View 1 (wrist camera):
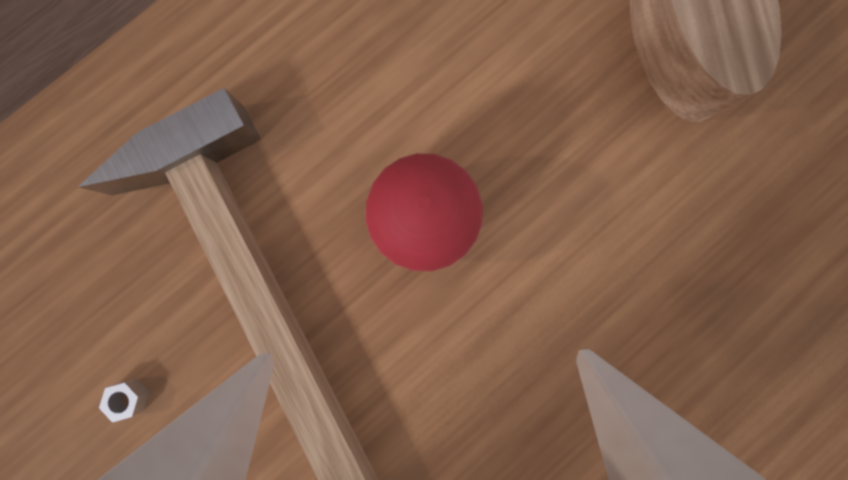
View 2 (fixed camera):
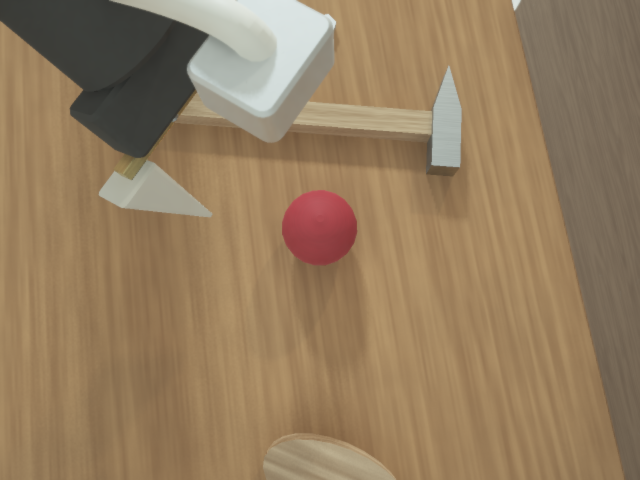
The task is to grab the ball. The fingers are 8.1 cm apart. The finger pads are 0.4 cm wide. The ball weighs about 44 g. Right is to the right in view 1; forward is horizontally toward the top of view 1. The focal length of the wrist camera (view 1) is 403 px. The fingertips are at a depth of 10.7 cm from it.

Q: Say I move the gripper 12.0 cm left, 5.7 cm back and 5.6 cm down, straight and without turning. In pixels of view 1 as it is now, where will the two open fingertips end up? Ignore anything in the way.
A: (17, 474) and (223, 472)

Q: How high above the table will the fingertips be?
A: 3.8 cm

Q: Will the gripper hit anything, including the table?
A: No.

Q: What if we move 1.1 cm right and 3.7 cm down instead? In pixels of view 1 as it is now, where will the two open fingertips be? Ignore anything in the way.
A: (343, 335) and (570, 332)

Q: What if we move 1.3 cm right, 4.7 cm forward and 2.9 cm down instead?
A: (344, 202) and (577, 200)

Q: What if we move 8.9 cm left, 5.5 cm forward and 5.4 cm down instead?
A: (107, 191) and (306, 189)

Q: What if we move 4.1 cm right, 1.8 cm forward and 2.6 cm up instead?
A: (427, 293) and (822, 288)
